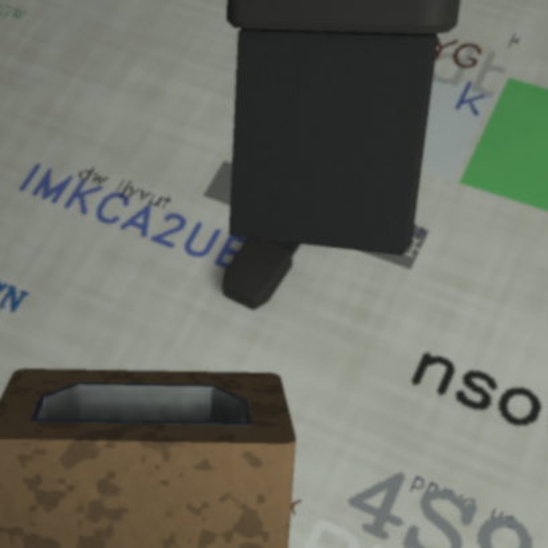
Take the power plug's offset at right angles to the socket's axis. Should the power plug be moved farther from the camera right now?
No
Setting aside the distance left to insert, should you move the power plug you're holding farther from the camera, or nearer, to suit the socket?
Nearer
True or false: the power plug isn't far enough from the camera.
False
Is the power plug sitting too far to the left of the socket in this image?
No
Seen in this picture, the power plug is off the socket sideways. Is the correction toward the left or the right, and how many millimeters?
Toward the left, 15.1 mm
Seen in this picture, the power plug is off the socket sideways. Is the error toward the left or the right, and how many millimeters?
Toward the right, 15.1 mm
